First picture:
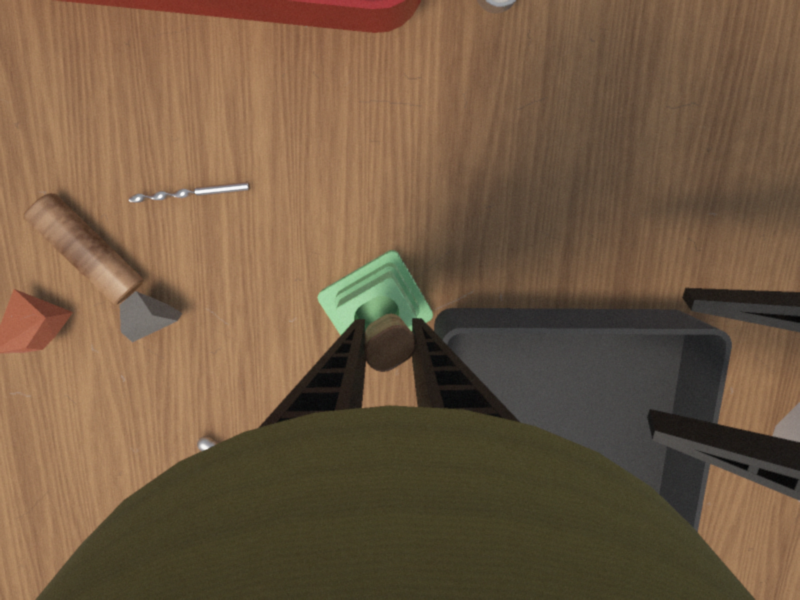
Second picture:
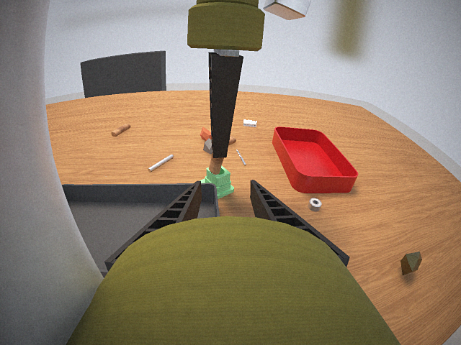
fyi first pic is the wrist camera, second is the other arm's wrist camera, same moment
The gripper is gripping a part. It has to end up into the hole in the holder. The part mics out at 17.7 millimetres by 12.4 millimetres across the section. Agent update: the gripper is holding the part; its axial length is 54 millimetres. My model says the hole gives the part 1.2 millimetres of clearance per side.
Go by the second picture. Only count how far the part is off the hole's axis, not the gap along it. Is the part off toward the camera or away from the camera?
toward the camera
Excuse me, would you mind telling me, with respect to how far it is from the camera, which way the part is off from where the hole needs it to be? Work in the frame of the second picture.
Too near the camera
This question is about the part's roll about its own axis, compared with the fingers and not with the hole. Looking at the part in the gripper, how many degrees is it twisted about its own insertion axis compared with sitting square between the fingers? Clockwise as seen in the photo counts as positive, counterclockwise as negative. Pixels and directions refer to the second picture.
-30.8°
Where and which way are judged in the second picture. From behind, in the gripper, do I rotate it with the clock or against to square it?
with
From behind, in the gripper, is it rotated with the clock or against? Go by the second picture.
against
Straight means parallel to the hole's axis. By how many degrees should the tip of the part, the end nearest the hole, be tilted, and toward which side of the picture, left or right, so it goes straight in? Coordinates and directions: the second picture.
11.9° to the right
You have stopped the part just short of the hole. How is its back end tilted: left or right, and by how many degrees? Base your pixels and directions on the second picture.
Right, 11.9°
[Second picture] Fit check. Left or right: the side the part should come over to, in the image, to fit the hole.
Right
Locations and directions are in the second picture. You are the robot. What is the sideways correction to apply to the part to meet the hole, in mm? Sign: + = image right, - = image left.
+6.0 mm
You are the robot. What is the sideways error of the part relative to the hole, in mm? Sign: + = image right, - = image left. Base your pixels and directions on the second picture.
-6.0 mm
